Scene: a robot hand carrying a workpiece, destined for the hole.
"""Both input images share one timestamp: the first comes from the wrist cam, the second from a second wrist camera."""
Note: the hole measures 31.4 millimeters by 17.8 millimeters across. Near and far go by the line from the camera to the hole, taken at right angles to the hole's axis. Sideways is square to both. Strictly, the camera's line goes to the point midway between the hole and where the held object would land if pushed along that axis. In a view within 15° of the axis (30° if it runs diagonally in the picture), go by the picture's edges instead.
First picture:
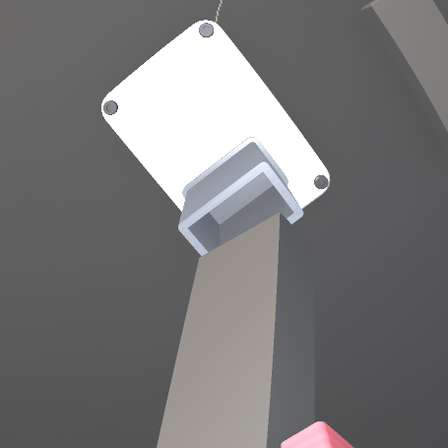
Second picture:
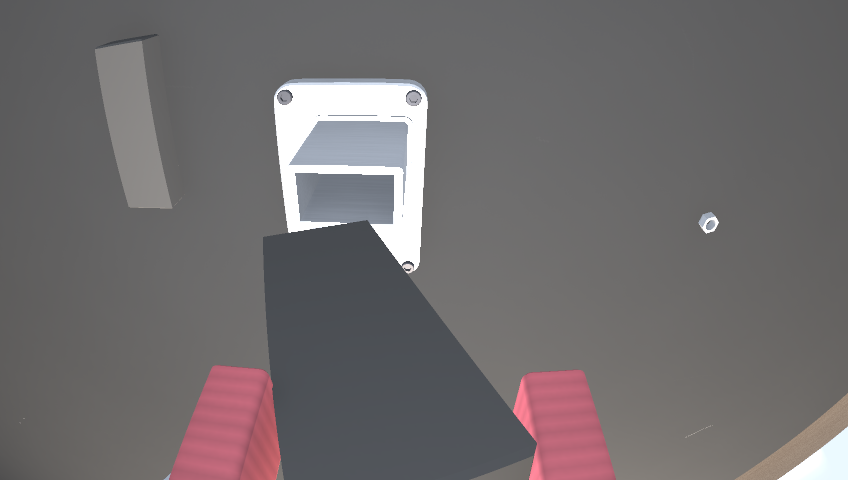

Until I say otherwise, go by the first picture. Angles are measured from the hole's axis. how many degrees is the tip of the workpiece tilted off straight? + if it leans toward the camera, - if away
+20°
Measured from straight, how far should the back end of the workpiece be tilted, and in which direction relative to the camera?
20°, toward the camera
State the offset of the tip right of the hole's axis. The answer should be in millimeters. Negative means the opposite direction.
2.3
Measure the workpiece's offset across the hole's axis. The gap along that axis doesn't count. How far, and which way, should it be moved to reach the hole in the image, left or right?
2.3 mm left
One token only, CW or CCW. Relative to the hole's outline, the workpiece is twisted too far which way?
CCW
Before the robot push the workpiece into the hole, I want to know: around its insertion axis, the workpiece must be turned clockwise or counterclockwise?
Clockwise
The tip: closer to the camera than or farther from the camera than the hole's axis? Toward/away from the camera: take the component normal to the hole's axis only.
closer
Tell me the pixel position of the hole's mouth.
(241,220)
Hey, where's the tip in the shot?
(254,249)
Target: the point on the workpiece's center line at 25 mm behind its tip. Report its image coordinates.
(246,325)
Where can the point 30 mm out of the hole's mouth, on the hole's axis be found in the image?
(247,256)
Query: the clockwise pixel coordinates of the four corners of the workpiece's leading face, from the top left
(204,255), (279,213), (307,243), (233,280)
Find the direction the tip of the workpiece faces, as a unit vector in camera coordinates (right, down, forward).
[0.12, -0.63, 0.77]
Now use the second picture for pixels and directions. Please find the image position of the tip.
(318,252)
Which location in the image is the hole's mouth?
(344,199)
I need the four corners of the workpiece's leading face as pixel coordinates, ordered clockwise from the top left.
(266,238), (363,222), (367,264), (274,281)
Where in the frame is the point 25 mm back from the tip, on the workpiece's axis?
(333,296)
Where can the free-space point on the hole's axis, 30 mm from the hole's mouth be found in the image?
(327,253)
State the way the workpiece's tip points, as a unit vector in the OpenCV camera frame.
[-0.34, -0.35, 0.87]
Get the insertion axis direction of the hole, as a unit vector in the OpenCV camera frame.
[0.00, -0.55, 0.83]
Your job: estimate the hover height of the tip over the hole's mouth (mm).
29.3
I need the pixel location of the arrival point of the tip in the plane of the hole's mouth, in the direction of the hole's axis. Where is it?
(336,199)
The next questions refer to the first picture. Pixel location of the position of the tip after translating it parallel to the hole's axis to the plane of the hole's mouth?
(247,215)
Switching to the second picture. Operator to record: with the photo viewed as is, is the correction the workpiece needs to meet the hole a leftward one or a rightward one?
Rightward
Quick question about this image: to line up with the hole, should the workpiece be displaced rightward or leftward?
It should be displaced rightward.
